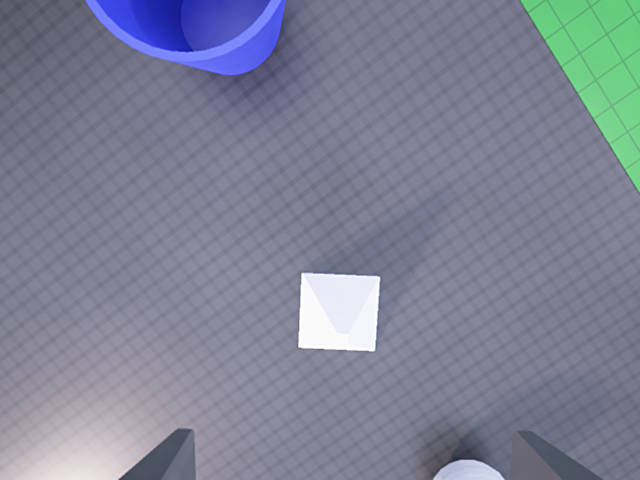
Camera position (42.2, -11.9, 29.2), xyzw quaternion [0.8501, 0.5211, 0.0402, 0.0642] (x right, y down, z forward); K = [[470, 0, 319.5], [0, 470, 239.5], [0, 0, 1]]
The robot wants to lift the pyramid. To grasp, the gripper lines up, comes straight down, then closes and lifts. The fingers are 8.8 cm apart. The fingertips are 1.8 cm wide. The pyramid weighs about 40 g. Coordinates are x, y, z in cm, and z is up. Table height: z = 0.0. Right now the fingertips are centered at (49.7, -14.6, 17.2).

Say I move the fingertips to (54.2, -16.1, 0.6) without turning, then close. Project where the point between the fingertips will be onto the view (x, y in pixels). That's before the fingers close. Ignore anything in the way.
(345, 367)

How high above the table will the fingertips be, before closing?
0.6 cm

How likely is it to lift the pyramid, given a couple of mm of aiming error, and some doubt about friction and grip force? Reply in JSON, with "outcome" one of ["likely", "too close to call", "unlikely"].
{"outcome": "unlikely"}

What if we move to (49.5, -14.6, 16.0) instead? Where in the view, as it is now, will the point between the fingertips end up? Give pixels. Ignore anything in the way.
(348, 427)

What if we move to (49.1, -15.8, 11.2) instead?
(311, 367)
